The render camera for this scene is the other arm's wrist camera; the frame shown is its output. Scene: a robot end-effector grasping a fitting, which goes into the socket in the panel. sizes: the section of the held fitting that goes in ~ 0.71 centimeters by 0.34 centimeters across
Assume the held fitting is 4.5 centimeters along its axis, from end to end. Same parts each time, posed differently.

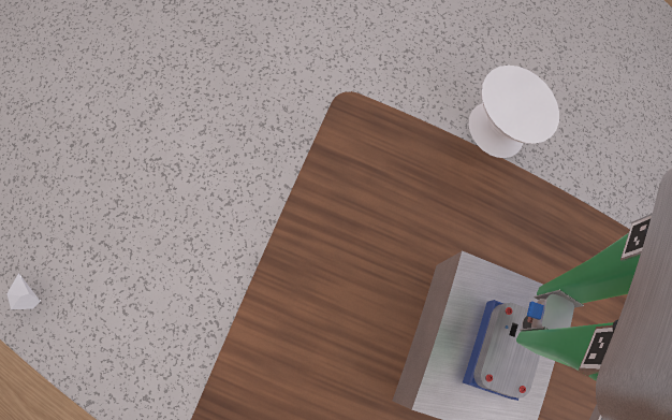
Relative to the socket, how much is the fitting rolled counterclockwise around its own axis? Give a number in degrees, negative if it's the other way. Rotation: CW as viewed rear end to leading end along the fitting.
+1

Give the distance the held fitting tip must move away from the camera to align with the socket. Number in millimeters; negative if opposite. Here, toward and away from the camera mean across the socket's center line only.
-2.8

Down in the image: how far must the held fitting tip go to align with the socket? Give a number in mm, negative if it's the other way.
+1.7

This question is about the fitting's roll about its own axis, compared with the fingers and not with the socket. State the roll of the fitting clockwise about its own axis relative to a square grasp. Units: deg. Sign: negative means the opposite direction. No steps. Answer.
-10

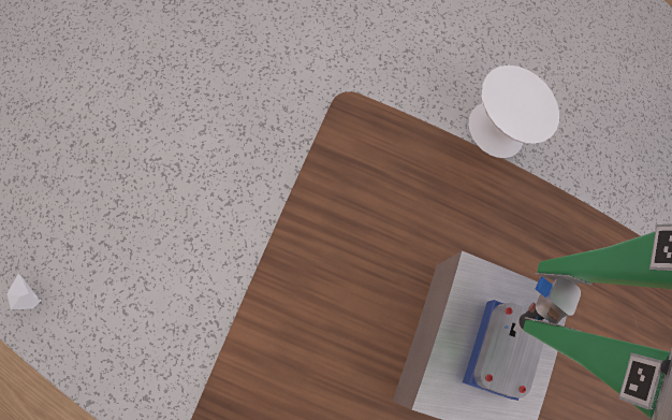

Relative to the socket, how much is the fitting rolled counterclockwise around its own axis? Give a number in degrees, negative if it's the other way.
-17

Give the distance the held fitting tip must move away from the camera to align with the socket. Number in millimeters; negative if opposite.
+3.5

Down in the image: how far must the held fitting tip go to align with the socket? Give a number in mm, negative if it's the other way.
+1.5

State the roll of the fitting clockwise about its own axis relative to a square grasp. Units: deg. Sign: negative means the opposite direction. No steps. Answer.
+24

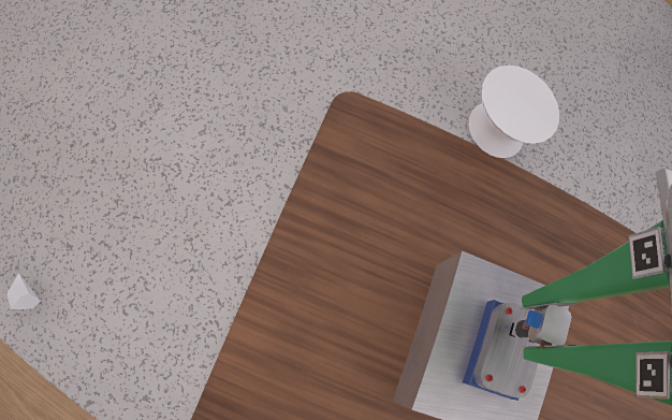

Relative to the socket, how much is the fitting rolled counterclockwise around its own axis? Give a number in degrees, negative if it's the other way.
0

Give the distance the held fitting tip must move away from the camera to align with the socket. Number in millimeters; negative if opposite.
0.0

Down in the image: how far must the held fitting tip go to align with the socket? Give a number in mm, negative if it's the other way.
0.0

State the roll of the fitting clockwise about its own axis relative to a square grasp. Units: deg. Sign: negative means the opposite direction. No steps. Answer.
+19

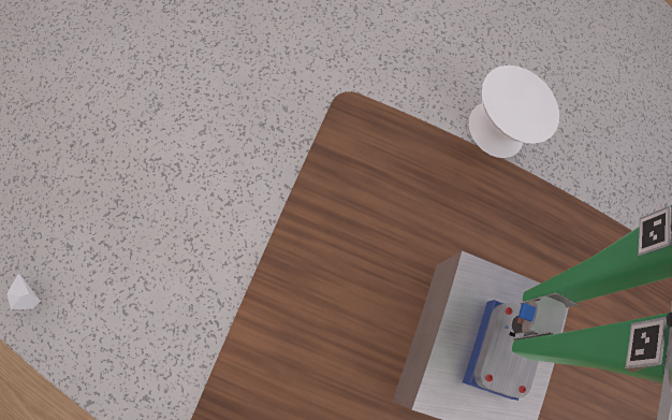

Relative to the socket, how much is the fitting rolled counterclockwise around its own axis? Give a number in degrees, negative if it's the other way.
0

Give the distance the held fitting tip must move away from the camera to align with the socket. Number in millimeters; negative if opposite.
+3.8

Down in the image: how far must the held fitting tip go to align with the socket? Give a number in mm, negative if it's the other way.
+2.4

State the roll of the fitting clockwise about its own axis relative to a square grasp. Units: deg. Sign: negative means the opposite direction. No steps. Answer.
0

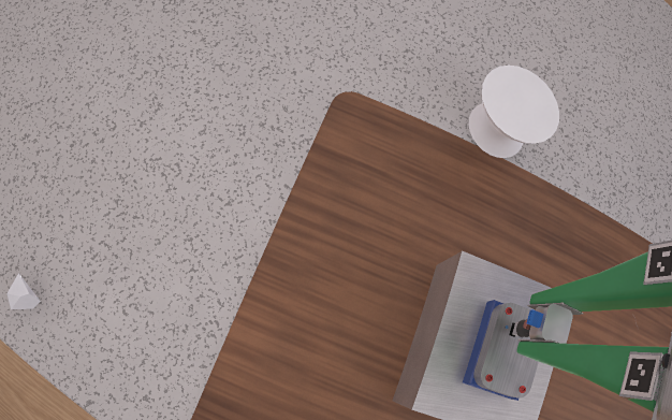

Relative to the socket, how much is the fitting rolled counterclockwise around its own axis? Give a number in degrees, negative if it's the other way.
0

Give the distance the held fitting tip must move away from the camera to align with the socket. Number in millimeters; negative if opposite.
0.0

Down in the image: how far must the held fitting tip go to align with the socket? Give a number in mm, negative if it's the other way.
+0.1

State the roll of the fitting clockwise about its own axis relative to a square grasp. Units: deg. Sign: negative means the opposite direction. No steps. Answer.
0
